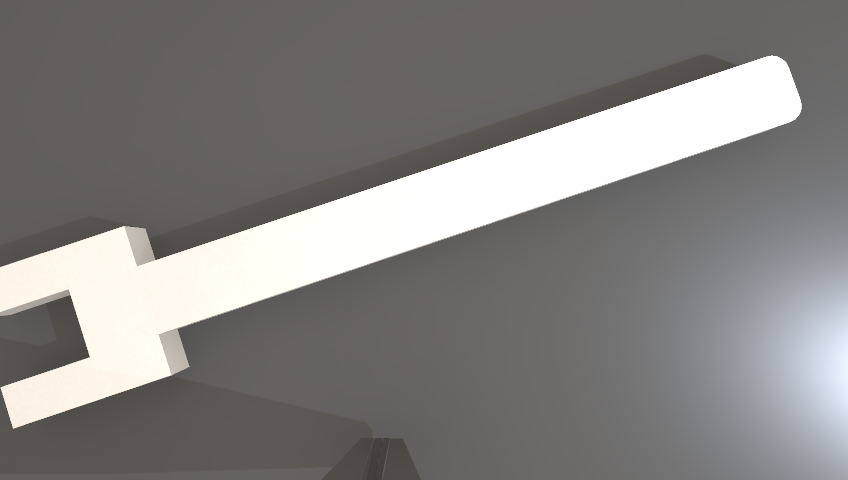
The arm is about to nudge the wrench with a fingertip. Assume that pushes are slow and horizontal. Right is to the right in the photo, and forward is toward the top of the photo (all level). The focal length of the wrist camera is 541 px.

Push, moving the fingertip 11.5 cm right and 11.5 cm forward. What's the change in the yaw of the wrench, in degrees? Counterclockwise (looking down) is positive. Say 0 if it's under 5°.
8
